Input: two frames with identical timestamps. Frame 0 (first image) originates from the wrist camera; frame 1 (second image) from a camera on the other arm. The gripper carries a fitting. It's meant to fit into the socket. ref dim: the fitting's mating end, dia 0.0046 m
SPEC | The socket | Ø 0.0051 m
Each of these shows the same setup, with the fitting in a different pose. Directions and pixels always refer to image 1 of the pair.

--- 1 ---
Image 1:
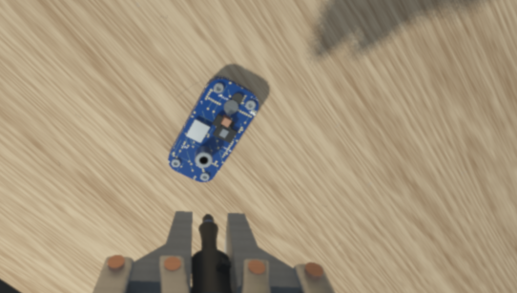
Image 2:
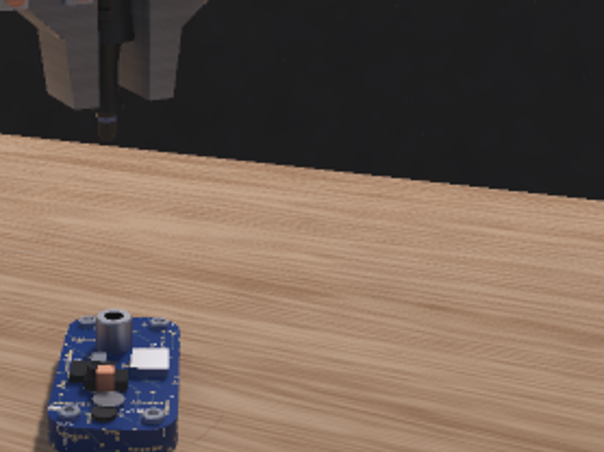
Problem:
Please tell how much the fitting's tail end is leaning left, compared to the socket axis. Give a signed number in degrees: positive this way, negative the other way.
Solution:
0

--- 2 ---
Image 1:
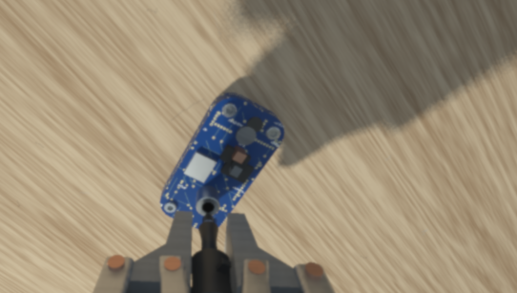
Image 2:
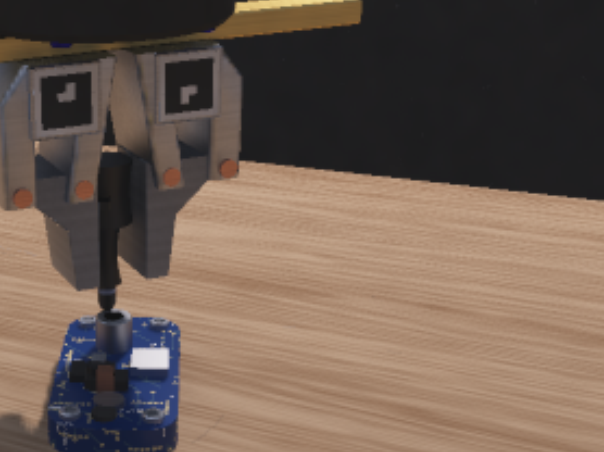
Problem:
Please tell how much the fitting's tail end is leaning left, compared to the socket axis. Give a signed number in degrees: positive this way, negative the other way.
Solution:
0

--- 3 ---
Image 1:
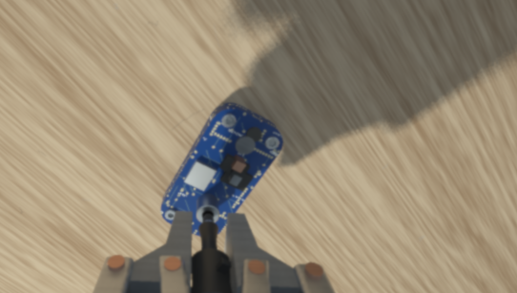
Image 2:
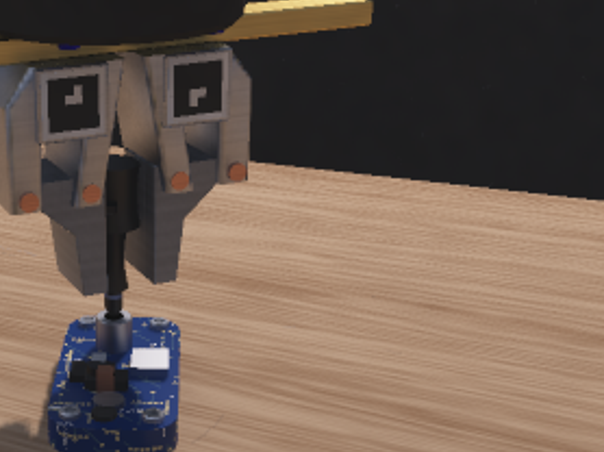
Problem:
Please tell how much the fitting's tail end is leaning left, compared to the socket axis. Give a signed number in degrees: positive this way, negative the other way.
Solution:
0

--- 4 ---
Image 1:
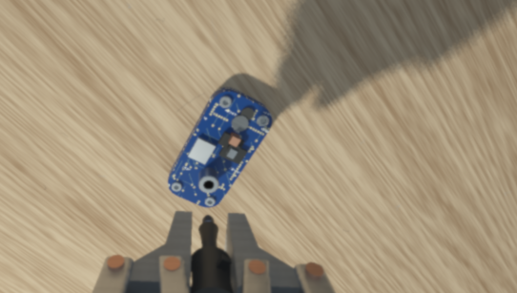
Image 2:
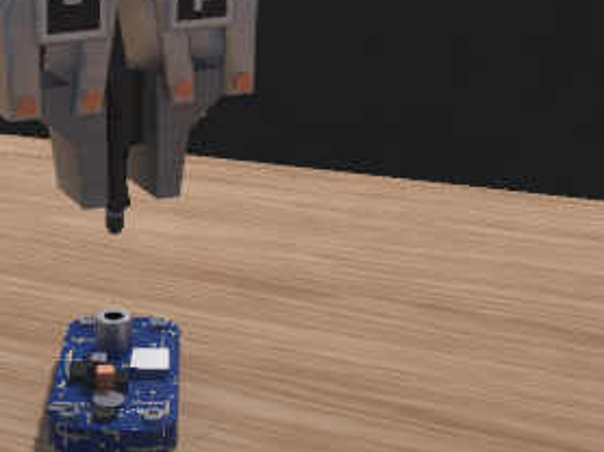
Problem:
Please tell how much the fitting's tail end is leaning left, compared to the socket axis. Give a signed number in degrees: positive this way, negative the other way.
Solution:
0
